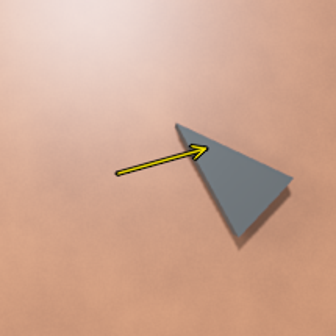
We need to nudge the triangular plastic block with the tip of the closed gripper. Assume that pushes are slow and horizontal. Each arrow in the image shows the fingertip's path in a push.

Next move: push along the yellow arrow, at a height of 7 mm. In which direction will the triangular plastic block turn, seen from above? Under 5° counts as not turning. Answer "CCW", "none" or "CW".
CW
